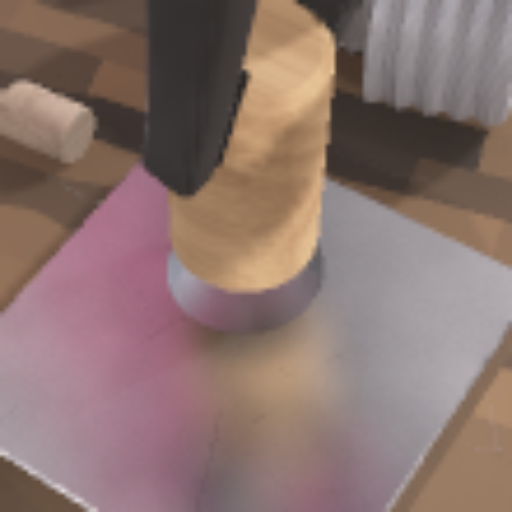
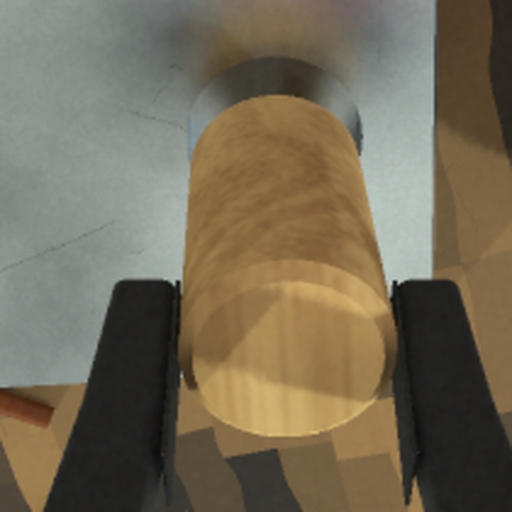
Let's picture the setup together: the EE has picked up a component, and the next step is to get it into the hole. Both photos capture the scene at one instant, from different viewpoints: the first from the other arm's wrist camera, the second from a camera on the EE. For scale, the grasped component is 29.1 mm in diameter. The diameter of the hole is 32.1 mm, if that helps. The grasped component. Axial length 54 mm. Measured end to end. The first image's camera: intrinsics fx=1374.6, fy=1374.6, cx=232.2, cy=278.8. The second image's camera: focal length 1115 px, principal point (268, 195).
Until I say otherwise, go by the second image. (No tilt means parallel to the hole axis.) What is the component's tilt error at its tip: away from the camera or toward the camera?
The tip is off by 3° toward the camera.
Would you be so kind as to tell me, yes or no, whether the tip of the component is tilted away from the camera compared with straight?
No
